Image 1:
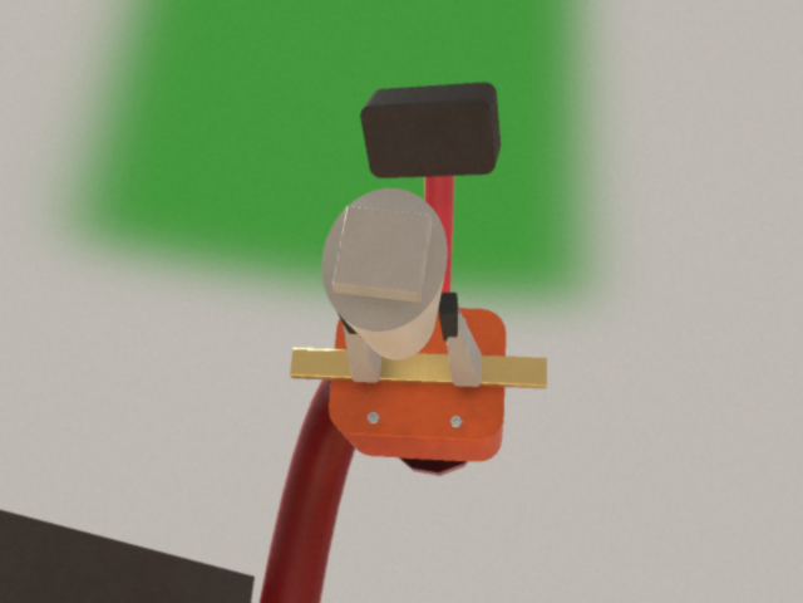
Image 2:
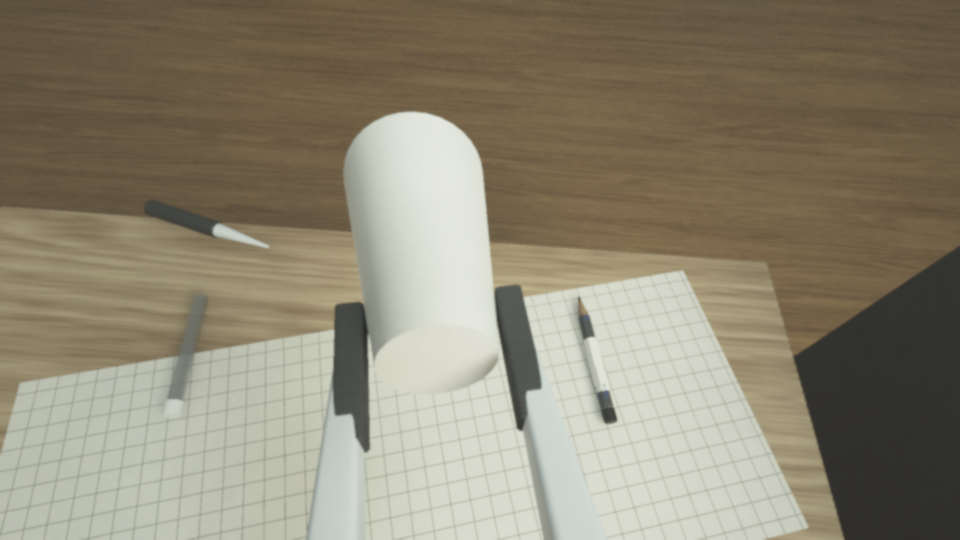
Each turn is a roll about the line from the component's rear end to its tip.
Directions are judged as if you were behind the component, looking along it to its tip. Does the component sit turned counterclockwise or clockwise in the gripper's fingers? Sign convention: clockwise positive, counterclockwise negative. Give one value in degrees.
-5
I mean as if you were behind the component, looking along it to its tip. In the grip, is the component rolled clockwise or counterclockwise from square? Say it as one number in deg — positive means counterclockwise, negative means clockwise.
5
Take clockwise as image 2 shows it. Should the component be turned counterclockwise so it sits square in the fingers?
No
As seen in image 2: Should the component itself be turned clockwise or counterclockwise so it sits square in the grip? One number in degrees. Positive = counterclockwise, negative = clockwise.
-5
